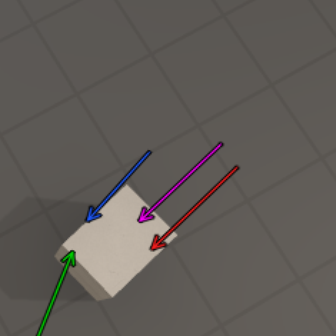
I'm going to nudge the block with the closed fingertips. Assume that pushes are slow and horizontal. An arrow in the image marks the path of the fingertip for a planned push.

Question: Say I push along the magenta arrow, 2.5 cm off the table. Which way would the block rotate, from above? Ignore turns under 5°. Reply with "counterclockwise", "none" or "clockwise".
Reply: none
